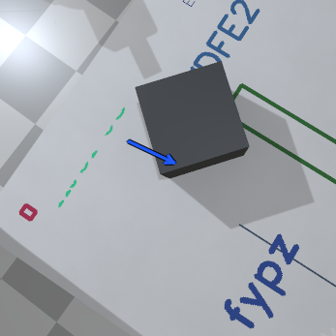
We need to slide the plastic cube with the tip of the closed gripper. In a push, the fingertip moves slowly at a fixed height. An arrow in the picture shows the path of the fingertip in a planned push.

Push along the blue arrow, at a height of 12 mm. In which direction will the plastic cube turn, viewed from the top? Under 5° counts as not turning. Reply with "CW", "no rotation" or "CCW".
CCW
